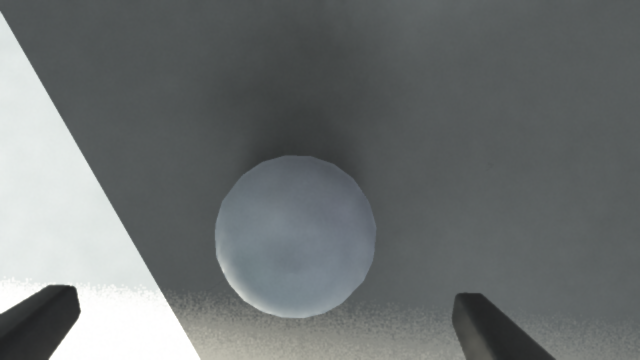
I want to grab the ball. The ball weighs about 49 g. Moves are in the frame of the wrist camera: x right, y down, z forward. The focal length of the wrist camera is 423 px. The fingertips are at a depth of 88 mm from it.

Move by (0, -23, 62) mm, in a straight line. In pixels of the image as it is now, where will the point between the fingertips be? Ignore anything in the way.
(289, 187)

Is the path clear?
Yes

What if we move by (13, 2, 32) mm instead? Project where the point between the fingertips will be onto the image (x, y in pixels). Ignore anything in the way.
(328, 276)
